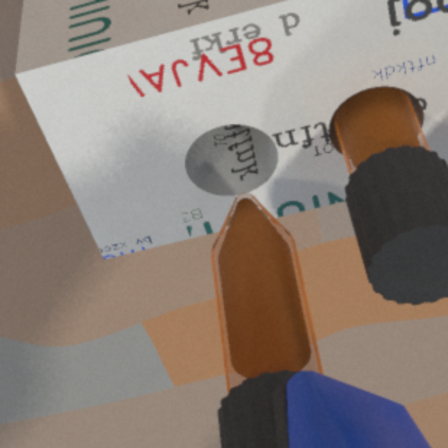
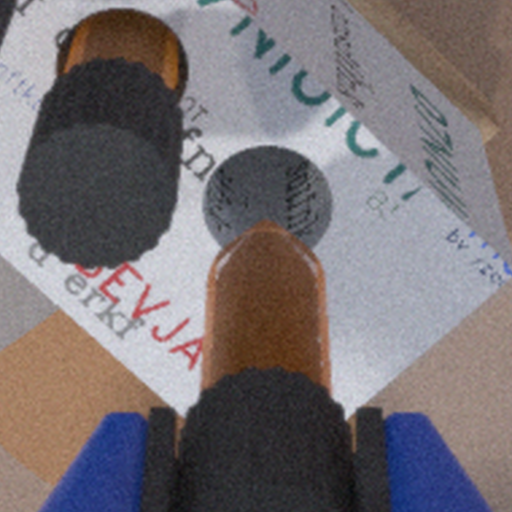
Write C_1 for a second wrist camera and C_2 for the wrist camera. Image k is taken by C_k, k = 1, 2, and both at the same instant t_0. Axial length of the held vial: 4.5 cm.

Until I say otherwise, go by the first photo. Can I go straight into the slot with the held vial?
No. Shift the held vial 0.9 mm to the left. Then guide it straight in.
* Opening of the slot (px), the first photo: (231, 161)
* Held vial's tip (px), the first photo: (244, 200)
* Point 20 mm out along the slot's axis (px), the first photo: (249, 271)
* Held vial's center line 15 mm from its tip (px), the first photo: (259, 287)
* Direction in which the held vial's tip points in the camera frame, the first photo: [-0.06, -0.65, 0.75]
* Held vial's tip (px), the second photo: (266, 232)
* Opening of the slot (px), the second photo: (267, 205)
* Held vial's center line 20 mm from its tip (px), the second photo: (266, 354)
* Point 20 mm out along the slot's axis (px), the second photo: (267, 318)
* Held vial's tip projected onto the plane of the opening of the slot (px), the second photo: (266, 195)
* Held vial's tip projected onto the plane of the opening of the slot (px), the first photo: (238, 163)
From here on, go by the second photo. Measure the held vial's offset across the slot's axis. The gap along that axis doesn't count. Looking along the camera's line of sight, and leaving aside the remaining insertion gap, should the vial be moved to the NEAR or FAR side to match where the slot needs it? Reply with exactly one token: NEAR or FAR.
FAR
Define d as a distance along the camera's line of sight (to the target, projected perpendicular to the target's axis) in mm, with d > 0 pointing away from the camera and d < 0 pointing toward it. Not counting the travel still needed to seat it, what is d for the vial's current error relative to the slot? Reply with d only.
-1.0
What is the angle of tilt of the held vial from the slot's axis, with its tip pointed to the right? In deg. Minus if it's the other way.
0
